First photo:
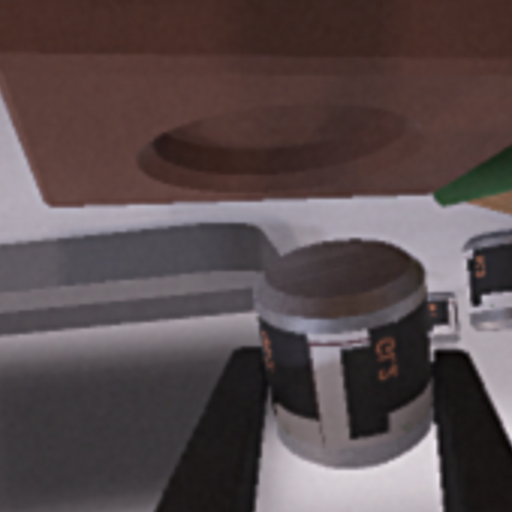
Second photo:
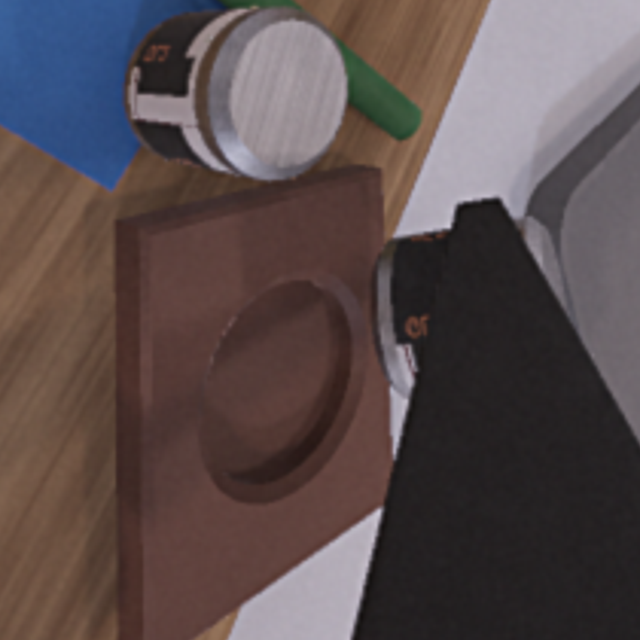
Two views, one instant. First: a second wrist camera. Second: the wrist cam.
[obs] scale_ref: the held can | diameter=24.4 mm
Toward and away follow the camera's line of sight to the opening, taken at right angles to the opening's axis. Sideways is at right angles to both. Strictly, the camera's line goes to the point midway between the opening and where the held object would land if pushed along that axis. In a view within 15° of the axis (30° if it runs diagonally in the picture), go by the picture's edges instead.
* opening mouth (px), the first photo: [281, 156]
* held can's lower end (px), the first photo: [336, 265]
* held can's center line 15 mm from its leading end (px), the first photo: [347, 358]
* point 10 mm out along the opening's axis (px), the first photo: [288, 237]
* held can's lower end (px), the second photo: [391, 316]
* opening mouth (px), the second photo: [291, 381]
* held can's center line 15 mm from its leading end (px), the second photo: [478, 304]
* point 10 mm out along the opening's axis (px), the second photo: [331, 400]
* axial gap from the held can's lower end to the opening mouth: 12 mm
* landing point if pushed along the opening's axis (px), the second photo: [343, 300]
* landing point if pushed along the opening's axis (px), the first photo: [329, 180]

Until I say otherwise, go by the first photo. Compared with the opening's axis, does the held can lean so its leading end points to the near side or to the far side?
near side

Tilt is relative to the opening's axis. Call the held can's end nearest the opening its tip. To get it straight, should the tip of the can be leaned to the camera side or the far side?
Lean it 31° to the far side.

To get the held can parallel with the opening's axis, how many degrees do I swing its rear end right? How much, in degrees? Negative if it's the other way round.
-2

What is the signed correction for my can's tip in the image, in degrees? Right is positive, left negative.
2°

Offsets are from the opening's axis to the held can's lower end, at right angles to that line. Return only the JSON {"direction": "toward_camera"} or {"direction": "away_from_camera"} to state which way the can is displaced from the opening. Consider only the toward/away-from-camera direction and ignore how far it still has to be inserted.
{"direction": "away_from_camera"}
